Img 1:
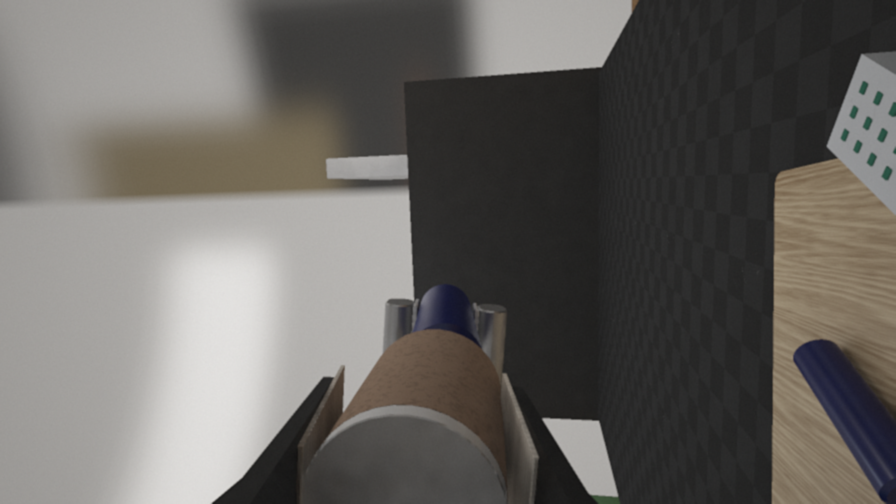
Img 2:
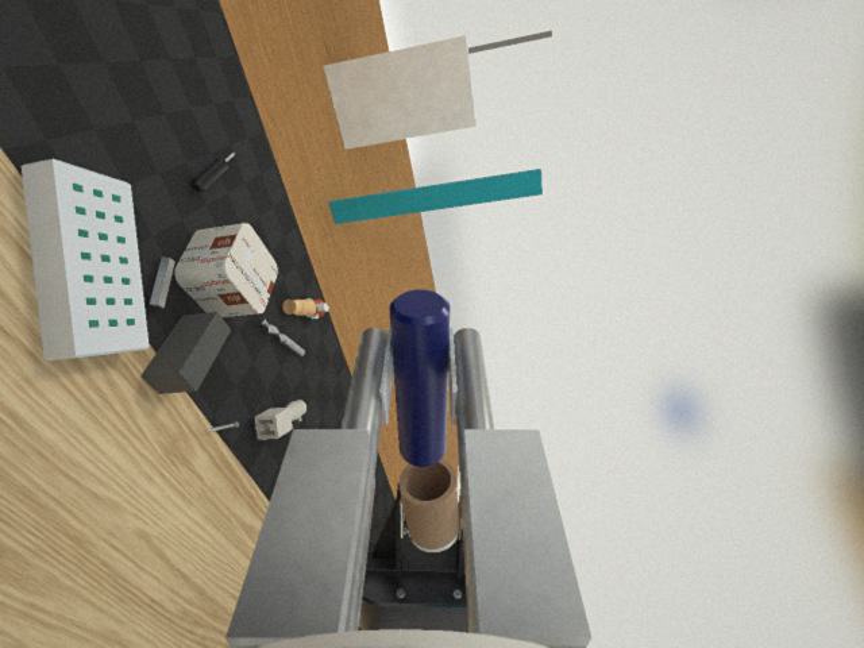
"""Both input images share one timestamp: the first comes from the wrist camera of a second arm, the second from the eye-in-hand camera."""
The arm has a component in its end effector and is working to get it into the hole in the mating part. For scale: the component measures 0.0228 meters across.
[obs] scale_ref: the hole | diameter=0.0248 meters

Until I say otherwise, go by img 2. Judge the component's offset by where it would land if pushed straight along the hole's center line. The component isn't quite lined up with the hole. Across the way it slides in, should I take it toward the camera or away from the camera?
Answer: away
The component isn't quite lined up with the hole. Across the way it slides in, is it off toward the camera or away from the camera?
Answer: toward
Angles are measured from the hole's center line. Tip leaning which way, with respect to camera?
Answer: Away from the camera.
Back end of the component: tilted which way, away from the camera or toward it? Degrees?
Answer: Toward the camera, 3°
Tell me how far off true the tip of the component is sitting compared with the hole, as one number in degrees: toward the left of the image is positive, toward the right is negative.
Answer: 4°
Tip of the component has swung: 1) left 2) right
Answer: 1
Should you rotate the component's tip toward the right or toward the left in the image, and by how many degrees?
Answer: Toward the right, 4°
